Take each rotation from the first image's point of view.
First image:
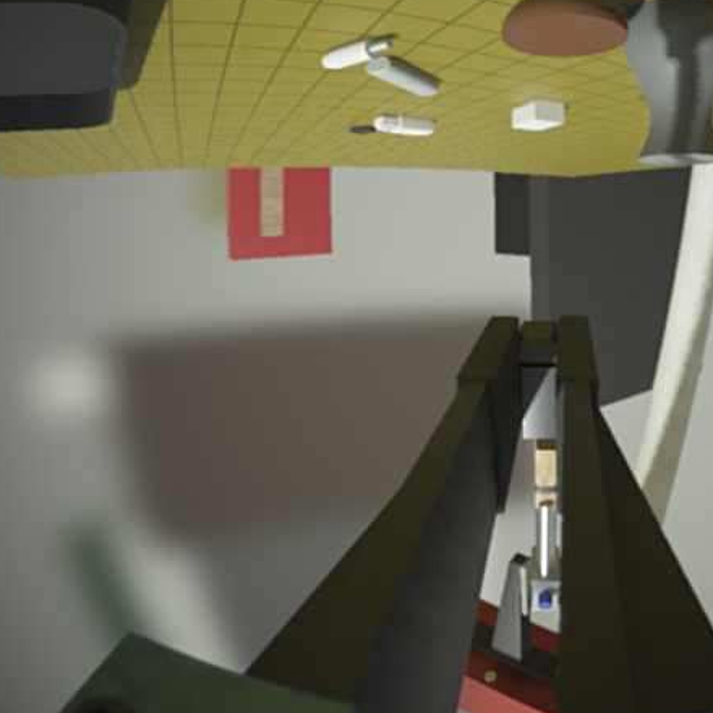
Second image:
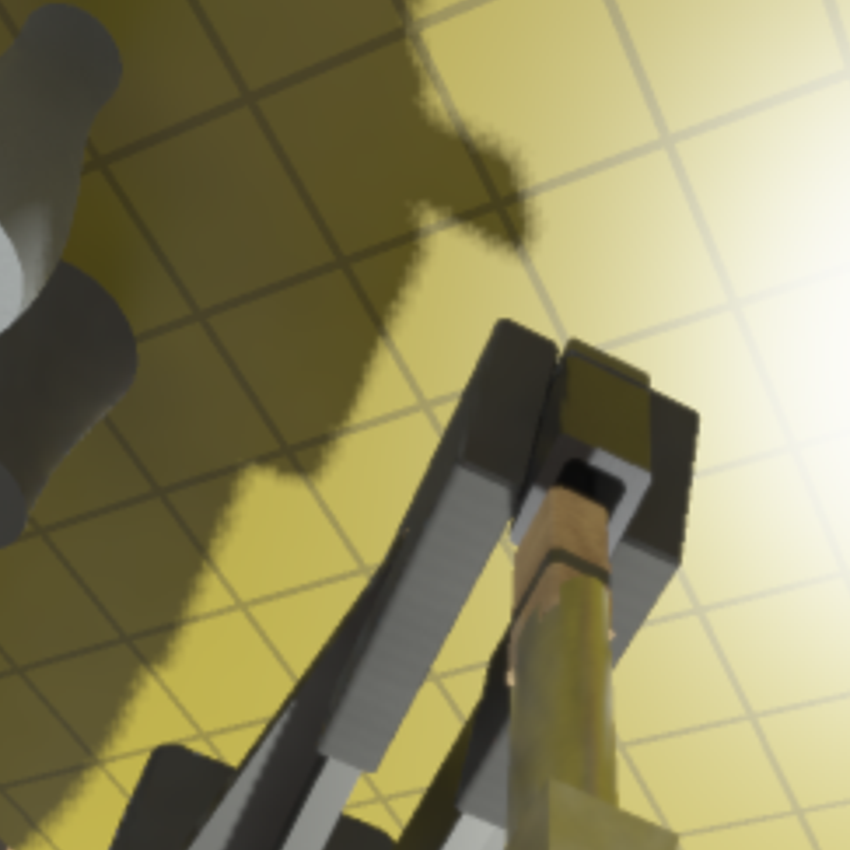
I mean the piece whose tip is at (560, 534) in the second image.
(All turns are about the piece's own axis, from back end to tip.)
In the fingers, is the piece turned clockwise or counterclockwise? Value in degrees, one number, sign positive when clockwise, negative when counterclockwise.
-27
